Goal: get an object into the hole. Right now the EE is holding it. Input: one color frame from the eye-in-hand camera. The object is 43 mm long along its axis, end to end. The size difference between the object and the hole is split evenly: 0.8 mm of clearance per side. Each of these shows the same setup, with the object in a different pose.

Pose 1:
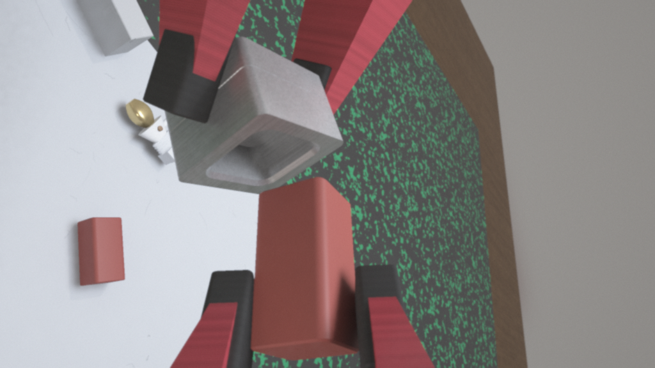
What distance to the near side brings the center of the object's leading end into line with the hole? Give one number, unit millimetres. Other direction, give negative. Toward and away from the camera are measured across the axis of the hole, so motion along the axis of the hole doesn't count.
12.1
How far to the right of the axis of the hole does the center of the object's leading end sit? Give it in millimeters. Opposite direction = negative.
8.2
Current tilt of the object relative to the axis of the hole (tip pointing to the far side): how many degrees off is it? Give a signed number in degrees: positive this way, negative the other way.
7.5

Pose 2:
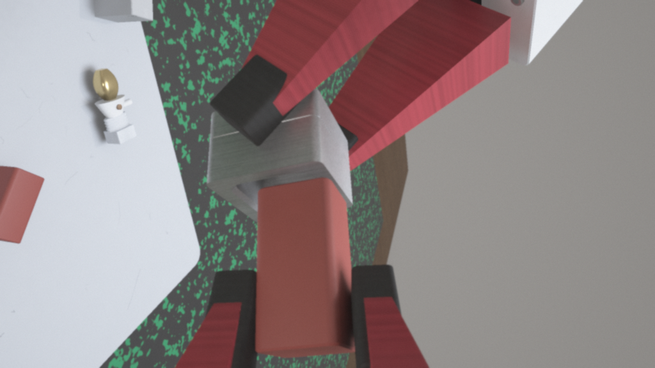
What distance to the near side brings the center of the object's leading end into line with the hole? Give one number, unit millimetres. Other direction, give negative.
-4.4
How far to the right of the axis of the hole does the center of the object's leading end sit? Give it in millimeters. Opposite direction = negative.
5.7
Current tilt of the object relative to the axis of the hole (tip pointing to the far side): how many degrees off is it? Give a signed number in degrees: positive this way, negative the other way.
0.0

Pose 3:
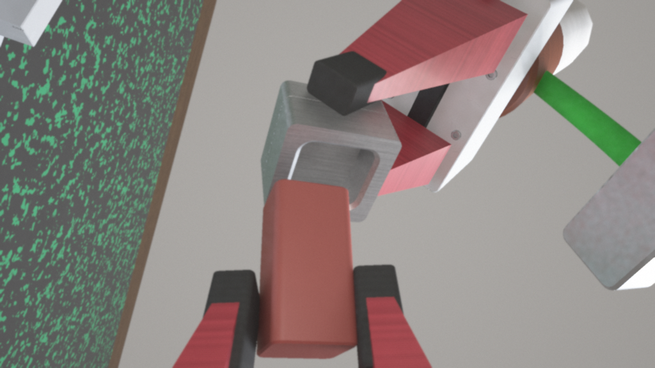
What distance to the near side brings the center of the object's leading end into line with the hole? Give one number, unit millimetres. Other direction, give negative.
1.3
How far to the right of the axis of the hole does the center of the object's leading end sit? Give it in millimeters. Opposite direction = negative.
-9.1
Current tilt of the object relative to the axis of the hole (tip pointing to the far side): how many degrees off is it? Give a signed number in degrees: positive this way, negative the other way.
-17.2

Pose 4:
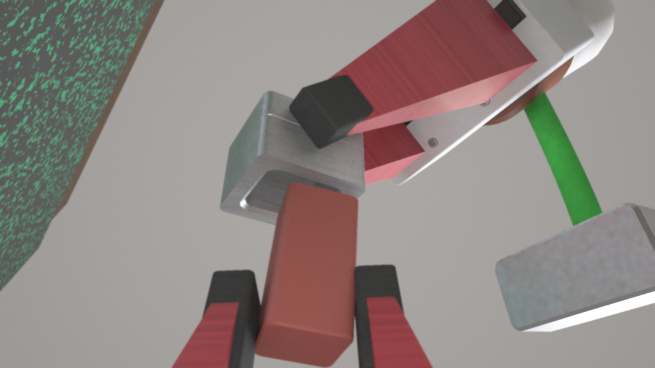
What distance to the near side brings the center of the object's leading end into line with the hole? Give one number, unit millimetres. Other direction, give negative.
0.9
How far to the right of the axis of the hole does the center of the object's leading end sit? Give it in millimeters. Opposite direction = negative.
8.2
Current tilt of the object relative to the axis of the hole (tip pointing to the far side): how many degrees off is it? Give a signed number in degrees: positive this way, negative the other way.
7.9
